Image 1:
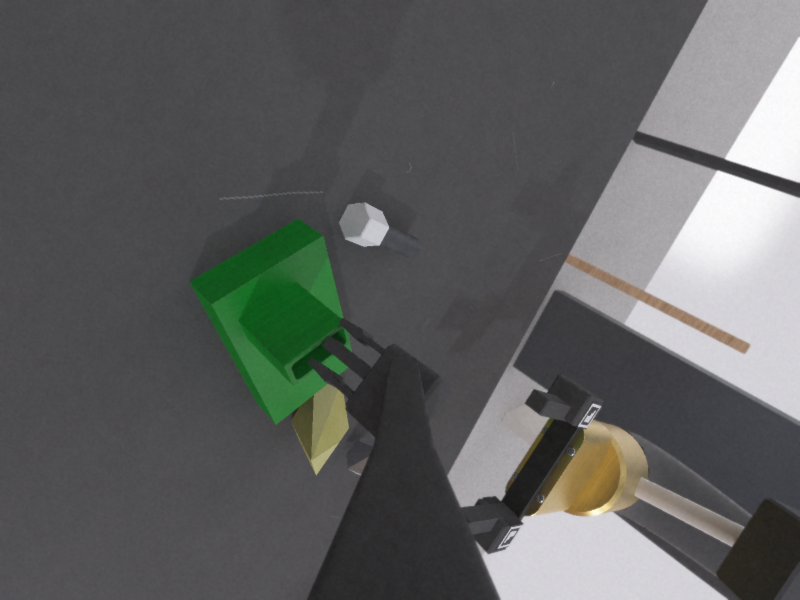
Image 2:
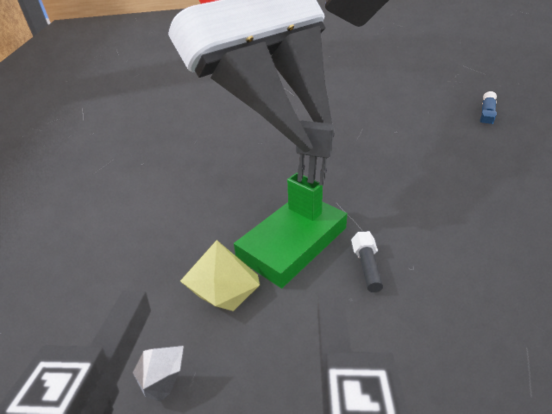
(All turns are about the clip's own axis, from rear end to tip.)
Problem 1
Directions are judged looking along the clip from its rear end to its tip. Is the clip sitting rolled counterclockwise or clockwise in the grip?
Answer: Counterclockwise

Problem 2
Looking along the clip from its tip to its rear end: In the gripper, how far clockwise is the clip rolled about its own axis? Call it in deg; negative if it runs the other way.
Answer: 31

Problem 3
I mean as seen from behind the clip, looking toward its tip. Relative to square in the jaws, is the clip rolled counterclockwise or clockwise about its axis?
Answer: Counterclockwise

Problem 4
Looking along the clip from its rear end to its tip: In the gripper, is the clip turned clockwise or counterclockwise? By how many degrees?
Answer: 31 deg counterclockwise
